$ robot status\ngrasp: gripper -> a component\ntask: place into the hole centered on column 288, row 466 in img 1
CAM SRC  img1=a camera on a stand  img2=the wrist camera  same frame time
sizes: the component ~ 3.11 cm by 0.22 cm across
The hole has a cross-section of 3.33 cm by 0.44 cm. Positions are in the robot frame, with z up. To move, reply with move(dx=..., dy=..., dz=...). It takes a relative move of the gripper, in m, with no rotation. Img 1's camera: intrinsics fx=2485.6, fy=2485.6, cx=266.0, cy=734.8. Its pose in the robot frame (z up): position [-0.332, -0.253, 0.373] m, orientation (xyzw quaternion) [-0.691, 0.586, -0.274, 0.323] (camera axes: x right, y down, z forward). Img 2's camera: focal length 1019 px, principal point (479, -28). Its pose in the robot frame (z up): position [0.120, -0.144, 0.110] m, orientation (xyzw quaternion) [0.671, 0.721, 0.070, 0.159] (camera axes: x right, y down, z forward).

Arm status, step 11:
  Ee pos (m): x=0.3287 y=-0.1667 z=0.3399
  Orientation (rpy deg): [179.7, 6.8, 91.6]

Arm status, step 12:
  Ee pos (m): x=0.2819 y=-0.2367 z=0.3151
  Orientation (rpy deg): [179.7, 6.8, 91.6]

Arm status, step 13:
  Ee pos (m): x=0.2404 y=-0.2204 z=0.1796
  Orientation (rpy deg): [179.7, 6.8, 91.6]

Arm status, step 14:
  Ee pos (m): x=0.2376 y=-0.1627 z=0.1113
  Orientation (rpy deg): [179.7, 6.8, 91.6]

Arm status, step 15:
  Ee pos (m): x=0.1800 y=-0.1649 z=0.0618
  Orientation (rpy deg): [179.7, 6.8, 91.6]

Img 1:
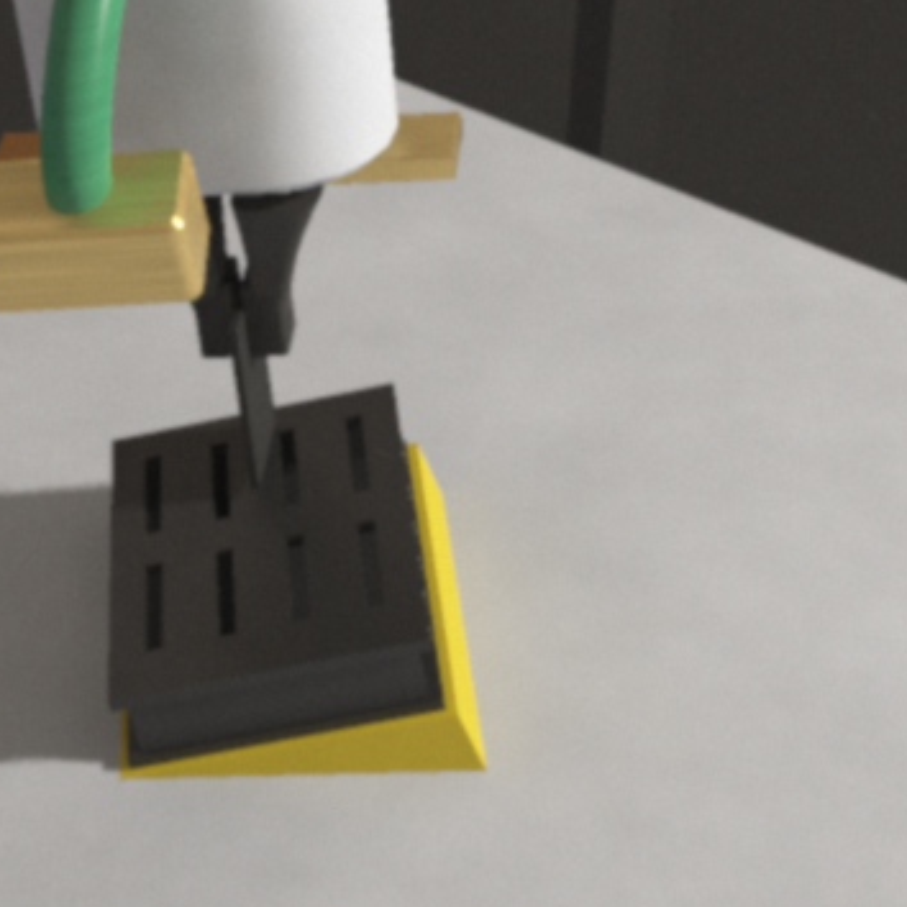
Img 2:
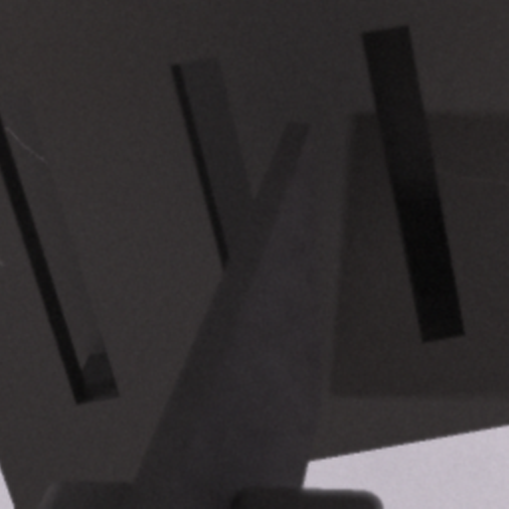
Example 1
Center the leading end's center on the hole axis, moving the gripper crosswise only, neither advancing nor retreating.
move(dx=-0.0041, dy=-0.0066, dz=0.0012)
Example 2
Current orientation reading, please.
[179.7, 6.8, 91.6]
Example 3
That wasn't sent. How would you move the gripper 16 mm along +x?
move(dx=0.0160, dy=0.0000, dz=0.0000)
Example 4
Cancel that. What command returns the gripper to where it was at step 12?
move(dx=0.1019, dy=-0.0718, dz=0.2533)
